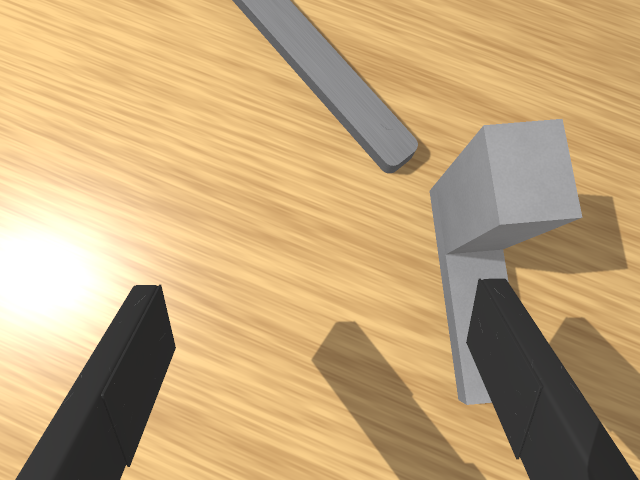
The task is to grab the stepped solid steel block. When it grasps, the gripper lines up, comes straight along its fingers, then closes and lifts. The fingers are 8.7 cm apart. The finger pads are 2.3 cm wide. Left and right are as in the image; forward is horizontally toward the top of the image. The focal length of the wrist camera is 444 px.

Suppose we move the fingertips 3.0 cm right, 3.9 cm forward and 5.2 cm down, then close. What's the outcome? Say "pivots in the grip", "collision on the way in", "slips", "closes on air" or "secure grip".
collision on the way in
